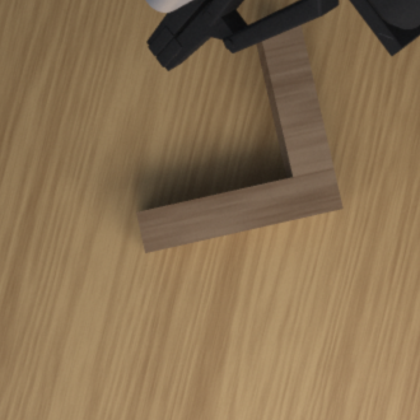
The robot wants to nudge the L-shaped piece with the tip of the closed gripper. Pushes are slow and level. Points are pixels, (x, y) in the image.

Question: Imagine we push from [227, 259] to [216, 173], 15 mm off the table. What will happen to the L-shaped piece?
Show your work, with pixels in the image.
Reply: In the image, it goes mostly up.
The center of mass is at [261, 165].
The push's line passes left of the center of mass.
Pushing up, left of the center of mass, turns it clockwise.
Answer: It slides, and turns clockwise by about 25° (seen from above).
